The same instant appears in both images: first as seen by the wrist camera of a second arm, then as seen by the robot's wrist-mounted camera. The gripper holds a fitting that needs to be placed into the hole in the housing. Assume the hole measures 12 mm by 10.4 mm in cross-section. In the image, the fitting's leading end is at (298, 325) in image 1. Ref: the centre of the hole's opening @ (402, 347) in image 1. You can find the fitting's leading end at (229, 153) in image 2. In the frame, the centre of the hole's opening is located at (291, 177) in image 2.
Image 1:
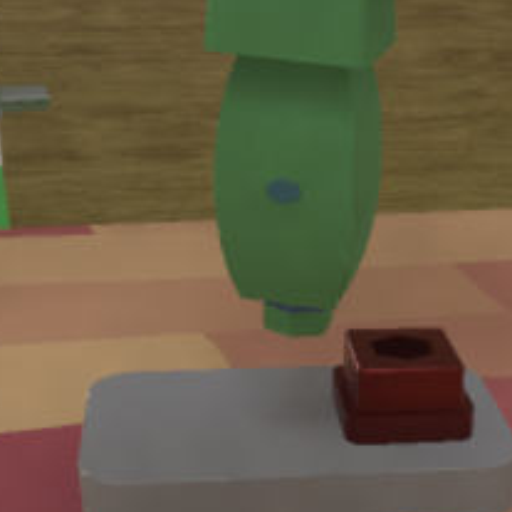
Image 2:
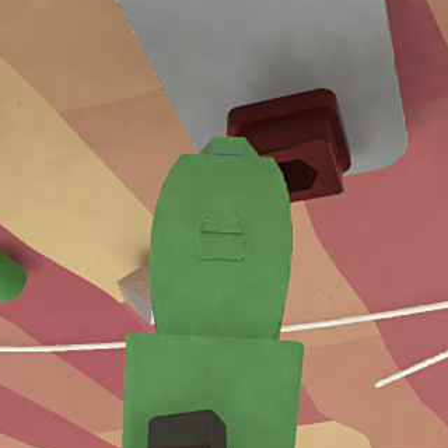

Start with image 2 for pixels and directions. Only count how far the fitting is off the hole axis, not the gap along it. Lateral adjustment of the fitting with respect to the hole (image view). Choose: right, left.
Right
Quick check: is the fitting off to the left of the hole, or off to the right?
It's off to the left.
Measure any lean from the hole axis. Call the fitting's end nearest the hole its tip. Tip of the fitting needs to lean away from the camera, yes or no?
Yes
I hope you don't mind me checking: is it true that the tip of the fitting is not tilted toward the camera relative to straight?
No
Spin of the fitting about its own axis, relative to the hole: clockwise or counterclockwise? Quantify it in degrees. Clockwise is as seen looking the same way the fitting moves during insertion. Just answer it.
18.6° clockwise
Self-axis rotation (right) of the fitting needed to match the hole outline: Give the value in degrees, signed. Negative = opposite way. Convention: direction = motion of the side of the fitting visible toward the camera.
-18.6
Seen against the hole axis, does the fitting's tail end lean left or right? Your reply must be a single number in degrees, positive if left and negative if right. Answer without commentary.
+1.7
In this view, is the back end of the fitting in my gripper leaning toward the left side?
Yes
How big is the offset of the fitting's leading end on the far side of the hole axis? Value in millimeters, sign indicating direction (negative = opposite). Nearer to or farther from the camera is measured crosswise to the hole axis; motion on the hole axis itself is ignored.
-15.7
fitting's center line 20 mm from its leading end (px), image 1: (301, 201)
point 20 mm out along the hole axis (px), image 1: (406, 231)
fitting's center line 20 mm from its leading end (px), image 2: (223, 243)
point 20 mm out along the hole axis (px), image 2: (294, 256)
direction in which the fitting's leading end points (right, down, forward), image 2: [0.05, -0.86, 0.51]
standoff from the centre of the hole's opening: 7.1 mm
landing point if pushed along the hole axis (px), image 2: (229, 125)
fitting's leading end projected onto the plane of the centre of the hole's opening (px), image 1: (298, 367)
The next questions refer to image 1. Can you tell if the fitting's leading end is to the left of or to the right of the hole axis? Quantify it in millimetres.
17.3 mm left
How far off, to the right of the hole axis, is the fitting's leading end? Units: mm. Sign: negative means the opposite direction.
-17.3
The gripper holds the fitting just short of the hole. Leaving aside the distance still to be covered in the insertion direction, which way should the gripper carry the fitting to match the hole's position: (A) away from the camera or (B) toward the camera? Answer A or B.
A
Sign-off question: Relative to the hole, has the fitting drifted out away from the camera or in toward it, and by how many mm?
In toward the camera, 10.0 mm
